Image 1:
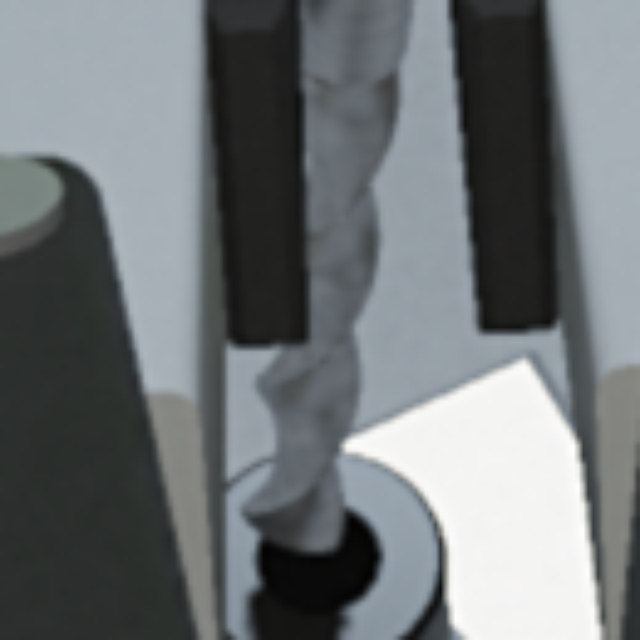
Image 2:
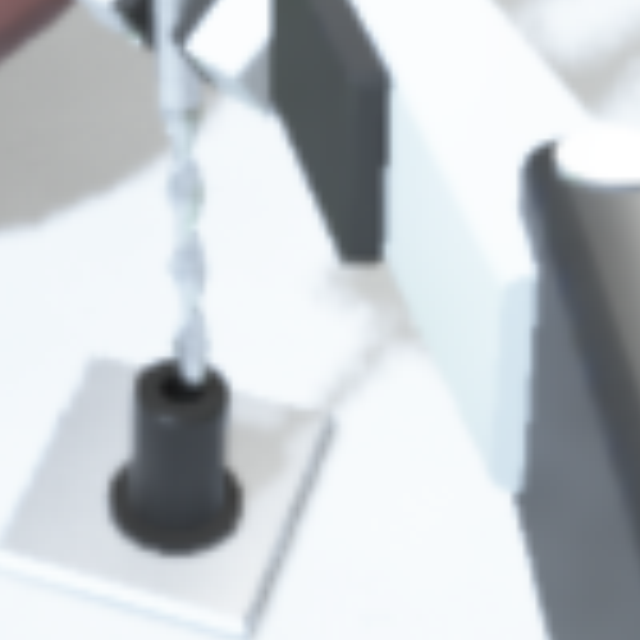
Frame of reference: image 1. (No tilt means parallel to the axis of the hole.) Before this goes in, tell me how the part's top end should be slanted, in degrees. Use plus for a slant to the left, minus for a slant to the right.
+6°
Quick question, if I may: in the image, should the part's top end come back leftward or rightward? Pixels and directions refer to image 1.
It should come back 6° leftward.
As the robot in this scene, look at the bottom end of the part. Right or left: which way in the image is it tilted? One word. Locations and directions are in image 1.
left
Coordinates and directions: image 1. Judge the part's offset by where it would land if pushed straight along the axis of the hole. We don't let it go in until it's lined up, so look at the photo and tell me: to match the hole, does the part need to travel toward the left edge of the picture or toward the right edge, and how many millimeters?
Toward the right edge, 0.9 mm
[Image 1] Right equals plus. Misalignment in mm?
-0.9 mm
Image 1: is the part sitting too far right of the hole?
no
